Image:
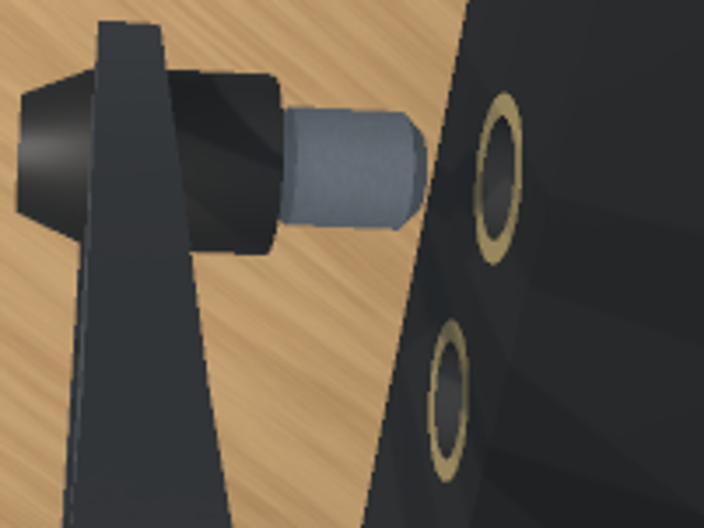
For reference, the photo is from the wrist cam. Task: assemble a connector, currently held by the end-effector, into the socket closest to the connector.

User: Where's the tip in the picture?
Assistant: (416, 171)
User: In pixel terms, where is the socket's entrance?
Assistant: (497, 178)
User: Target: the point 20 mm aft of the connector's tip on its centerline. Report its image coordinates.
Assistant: (204, 161)
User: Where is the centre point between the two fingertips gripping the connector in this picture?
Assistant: (119, 126)
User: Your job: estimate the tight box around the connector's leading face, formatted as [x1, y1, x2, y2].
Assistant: [406, 130, 427, 212]
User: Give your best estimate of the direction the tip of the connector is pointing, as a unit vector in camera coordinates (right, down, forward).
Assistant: [1.00, 0.05, 0.05]
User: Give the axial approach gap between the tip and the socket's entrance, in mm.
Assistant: 7.3 mm
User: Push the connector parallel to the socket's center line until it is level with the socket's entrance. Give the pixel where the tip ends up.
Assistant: (494, 178)
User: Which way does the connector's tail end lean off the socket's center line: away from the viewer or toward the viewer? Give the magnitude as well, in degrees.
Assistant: toward, 2°
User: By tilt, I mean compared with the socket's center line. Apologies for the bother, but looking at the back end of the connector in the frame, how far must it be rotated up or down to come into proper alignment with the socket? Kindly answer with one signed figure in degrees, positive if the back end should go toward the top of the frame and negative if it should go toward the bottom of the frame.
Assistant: +2°
